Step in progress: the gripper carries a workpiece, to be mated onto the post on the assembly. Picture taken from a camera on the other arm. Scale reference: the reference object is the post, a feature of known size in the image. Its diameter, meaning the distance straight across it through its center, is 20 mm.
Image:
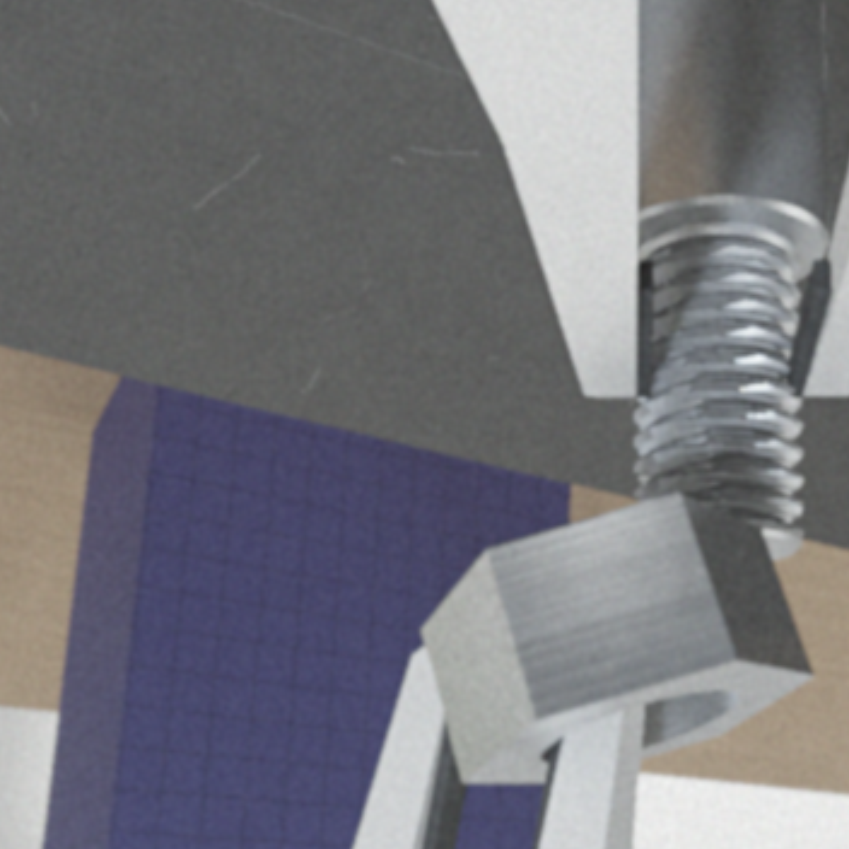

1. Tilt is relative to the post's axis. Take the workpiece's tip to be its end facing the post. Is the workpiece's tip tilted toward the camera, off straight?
No.

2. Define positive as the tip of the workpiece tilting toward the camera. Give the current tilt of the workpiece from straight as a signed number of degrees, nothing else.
-8

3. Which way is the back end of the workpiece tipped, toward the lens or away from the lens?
Toward the lens

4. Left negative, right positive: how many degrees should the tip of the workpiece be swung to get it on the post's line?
17°

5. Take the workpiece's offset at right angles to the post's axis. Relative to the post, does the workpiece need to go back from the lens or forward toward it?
Back from the lens, 15.0 mm.

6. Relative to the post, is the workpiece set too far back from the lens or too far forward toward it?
Too far forward toward the lens, 15.0 mm.

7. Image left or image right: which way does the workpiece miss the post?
Image left

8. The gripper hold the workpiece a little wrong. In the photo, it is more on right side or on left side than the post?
Left side
